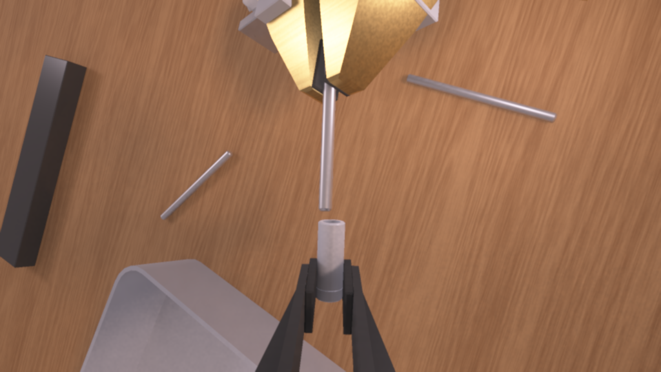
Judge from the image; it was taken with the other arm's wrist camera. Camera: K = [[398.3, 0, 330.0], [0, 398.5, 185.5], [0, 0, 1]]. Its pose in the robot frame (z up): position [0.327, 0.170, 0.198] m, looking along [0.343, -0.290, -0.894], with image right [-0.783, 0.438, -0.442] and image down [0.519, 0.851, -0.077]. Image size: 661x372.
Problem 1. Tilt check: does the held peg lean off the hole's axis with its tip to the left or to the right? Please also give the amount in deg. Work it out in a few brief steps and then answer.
Tip at (325, 211)
30 mm back along its center line: (328, 126)
If it were straight, that would be at (328, 120)
The difference has a component of 0.0 px to the left
At about 2.94 px/mm, that's 0.0 / 2.94 = 0.0 mm
Its back end leans asin(0.0 / 30) = 0° that way
Answer: 0°
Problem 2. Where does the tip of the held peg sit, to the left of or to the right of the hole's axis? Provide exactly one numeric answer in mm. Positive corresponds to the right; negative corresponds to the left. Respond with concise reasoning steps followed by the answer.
Tip at (325, 211), hole at (331, 221)
Gap along the axis ≈ 2.8 mm
Pushed straight in, it lands at (324, 219)
Its miss has a component of 7.0 px to the left
Scale that way ≈ 3.01 px/mm
Offset = 7.0 / 3.01 = 2.3 mm
Answer: -2.3
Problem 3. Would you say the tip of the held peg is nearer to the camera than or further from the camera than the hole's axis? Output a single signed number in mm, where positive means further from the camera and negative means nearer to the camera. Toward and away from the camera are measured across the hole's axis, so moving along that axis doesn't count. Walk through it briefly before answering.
Tip at (325, 211), hole at (331, 221)
Gap along the axis ≈ 2.8 mm
Pushed straight in, it lands at (324, 219)
Its miss has a component of 2.1 px further from the camera
Scale that way ≈ 0.53 px/mm
Offset = 2.1 / 0.53 = 4.0 mm
Answer: 4.0
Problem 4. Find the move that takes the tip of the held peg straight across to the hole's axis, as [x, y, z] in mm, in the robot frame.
[-3.0, 2.5, 2.5]
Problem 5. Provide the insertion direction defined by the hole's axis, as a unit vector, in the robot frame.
[0.57, 0.81, -0.14]
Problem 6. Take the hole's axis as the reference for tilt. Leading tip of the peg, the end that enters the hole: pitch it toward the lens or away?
Away
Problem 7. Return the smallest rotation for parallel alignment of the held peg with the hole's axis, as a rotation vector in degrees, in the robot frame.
[-12, 7, -7]
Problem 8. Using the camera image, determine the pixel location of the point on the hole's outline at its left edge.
(322, 221)
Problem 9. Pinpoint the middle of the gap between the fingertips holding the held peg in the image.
(330, 92)
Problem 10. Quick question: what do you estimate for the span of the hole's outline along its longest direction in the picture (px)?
18 px
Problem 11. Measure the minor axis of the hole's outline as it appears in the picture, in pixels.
3 px
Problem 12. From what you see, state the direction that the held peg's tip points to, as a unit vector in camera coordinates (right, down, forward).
[-0.03, 0.98, -0.19]
